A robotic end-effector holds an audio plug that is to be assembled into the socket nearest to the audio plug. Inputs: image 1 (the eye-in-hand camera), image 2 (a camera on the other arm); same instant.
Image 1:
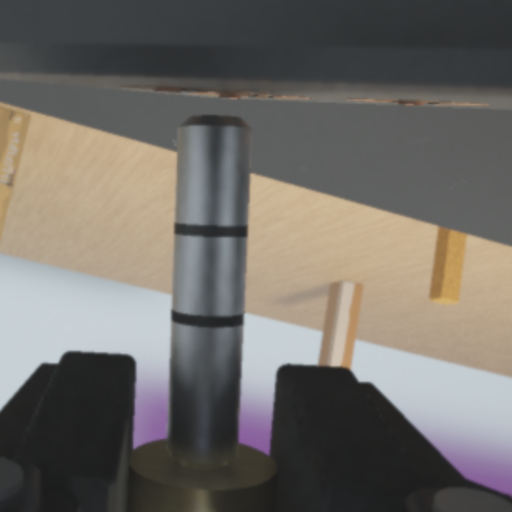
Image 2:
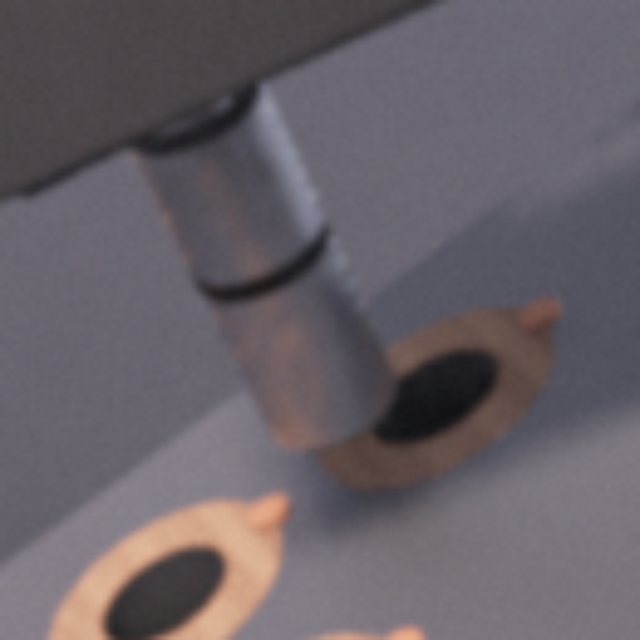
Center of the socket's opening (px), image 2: [434, 397]
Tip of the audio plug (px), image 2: [340, 420]
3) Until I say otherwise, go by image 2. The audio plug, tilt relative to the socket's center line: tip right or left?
Left
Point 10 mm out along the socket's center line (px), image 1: [189, 214]
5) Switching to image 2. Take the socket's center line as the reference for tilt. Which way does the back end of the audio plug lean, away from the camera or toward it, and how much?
Toward the camera, 2.2 degrees.
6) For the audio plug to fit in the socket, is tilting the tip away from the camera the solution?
No
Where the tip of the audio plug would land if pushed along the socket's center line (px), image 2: [362, 455]
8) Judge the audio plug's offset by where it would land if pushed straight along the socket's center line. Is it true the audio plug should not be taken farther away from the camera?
No
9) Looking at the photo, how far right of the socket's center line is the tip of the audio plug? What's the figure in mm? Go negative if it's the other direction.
-4.3
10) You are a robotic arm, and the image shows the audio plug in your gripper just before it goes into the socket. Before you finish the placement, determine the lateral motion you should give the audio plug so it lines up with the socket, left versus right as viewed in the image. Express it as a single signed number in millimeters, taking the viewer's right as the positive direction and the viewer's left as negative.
+4.3 mm
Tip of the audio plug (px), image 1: [215, 117]
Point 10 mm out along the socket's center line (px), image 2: [333, 224]
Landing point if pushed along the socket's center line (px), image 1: [217, 91]
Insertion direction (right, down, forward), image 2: [0.42, 0.62, 0.66]
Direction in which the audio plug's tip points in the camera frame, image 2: [0.33, 0.64, 0.69]
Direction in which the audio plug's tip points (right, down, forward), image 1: [0.03, -1.00, -0.09]
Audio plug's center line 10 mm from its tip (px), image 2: [254, 239]
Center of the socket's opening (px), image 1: [196, 89]
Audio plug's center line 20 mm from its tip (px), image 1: [206, 349]
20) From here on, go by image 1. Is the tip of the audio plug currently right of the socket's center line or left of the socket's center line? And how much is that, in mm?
1.7 mm right
